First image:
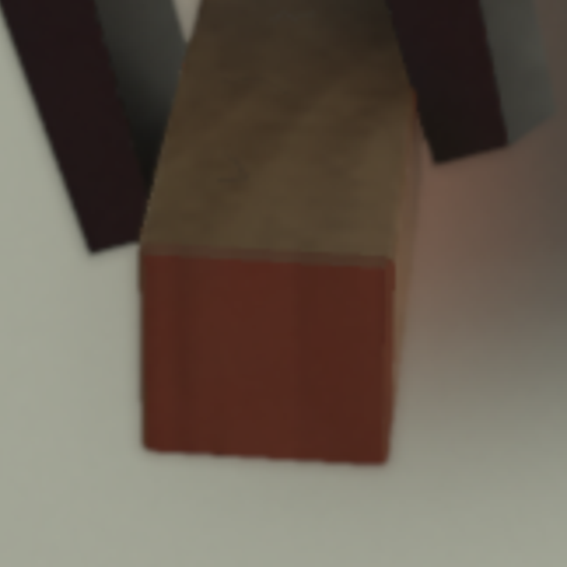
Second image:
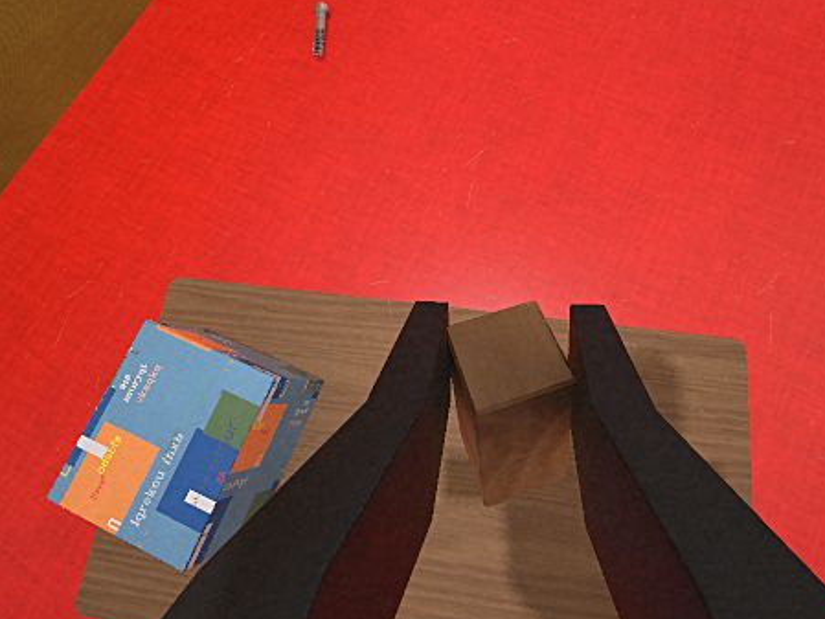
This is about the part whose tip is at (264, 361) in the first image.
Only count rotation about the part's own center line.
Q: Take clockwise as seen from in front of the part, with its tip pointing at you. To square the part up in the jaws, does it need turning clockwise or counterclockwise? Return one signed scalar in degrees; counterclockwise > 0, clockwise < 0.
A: 21.0
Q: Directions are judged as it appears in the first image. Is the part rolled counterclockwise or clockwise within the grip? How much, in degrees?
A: Clockwise, 21.0°
